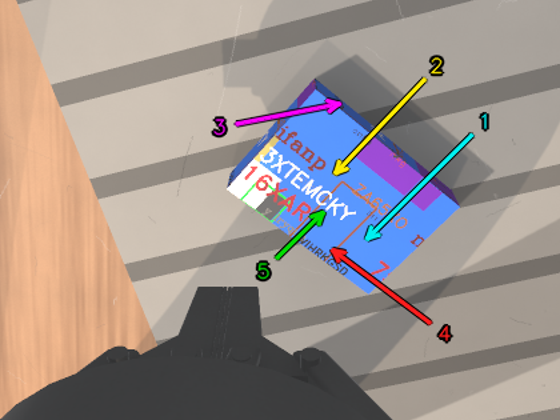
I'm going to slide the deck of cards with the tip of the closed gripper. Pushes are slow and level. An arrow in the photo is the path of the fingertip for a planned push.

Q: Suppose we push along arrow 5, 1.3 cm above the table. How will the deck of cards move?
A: It slides along with almost no turn.
